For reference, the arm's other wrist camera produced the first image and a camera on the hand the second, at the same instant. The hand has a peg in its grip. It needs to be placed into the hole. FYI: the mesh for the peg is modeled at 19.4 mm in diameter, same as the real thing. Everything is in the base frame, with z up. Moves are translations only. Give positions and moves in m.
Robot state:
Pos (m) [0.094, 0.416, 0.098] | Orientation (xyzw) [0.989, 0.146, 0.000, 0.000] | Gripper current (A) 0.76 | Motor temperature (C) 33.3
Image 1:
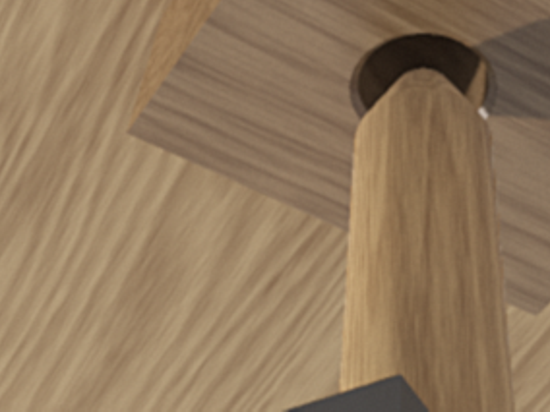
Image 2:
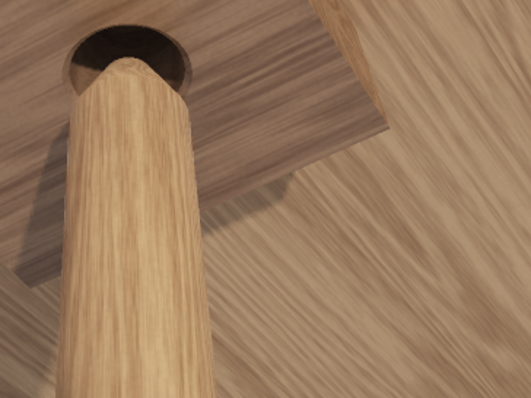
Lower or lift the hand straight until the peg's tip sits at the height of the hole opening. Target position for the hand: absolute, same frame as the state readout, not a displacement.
[0.094, 0.416, 0.098]

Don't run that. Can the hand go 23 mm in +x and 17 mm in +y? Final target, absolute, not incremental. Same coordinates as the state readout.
[0.117, 0.433, 0.098]
